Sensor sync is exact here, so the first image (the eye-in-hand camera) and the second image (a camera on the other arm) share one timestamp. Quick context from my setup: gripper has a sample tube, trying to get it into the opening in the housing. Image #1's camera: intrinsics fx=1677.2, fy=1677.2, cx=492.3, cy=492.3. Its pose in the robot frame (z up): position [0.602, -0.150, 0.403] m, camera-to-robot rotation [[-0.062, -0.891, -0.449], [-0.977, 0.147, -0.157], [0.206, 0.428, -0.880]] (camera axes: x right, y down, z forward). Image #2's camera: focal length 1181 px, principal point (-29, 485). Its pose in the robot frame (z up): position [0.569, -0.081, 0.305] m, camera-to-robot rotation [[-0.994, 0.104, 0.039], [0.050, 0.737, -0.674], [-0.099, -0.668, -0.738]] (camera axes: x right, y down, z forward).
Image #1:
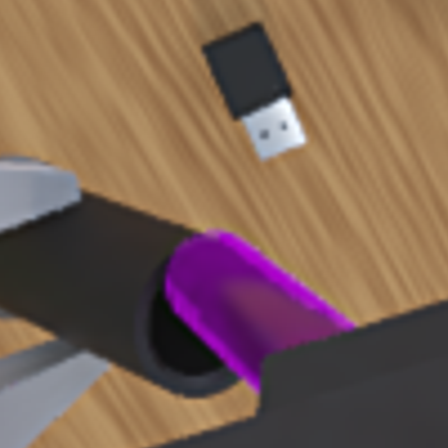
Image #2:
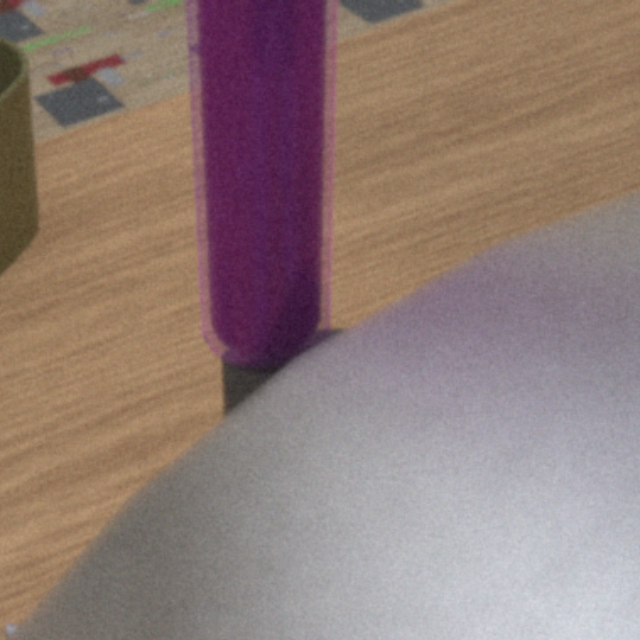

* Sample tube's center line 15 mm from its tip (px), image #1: (255, 316)
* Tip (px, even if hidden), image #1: (212, 277)
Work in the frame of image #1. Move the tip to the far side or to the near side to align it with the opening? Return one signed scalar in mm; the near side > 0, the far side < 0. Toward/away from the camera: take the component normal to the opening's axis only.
-2.2
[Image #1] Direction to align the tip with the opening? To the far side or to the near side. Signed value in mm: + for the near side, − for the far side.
-2.2
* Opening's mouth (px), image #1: (206, 320)
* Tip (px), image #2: (265, 338)
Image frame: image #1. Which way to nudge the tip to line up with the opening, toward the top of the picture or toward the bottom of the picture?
Down
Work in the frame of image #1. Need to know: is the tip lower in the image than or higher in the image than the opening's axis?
Higher
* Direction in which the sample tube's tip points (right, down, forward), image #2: [0.15, 0.81, 0.57]
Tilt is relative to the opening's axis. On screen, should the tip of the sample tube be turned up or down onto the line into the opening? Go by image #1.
down
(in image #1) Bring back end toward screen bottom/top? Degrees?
Toward screen top, 7.3°
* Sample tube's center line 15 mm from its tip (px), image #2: (263, 157)
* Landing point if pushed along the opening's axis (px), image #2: (266, 355)
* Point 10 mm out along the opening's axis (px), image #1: (261, 344)
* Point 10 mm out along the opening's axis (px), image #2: (325, 223)
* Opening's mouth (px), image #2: (327, 350)
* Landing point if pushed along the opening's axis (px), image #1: (204, 274)
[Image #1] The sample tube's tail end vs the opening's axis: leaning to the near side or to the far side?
Near side
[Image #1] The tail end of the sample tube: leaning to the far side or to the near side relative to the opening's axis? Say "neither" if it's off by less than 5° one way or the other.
Near side
